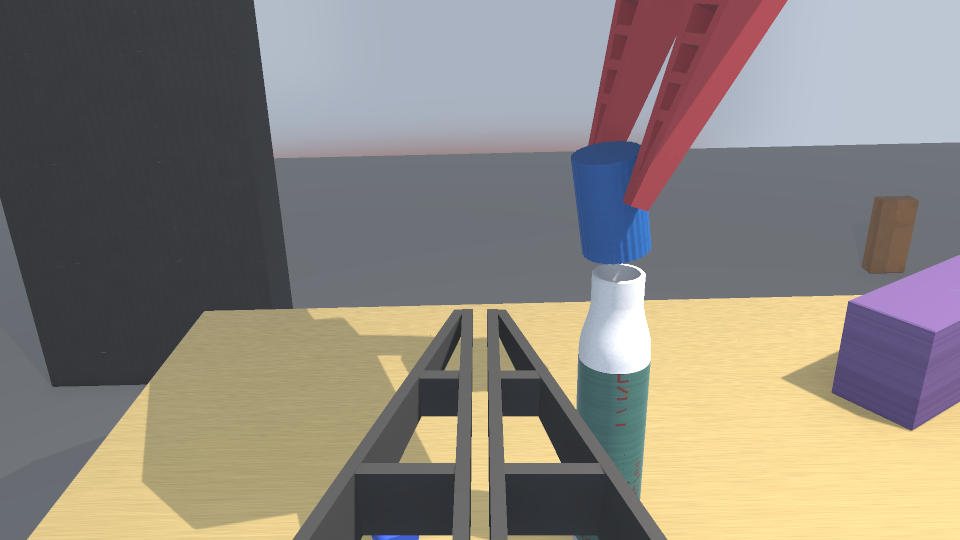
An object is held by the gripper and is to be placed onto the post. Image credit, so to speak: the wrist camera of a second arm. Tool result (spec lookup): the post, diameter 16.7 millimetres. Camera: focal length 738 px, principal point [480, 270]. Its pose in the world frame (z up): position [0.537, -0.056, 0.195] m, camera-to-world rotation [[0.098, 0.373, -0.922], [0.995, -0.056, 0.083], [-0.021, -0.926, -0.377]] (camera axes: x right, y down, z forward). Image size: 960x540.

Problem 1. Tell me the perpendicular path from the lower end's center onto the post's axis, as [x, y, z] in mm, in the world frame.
[0.2, 1.1, 0.0]

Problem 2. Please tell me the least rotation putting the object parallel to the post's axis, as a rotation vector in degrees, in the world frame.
[-9, -3, 0]

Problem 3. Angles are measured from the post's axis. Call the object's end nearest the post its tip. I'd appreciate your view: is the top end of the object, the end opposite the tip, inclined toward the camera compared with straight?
Yes

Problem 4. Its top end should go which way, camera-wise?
Away from the camera.

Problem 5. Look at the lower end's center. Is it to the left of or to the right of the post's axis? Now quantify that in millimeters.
1.1 mm left

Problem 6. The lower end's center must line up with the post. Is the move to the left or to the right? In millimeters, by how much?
1.1 mm right

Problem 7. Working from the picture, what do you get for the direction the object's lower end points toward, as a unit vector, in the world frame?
[-0.05, 0.15, -0.99]

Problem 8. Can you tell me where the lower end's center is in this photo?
[616, 249]

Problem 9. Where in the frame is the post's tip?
[618, 272]

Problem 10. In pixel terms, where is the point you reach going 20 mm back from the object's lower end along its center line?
[610, 189]

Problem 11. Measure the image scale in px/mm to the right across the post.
3.2

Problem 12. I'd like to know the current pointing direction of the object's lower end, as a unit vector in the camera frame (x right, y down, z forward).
[0.17, 0.89, 0.43]

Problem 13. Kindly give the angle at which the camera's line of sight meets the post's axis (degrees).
68

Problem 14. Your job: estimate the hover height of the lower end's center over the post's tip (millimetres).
8.0

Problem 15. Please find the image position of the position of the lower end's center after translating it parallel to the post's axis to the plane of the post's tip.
[615, 272]

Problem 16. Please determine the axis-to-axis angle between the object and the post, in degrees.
9
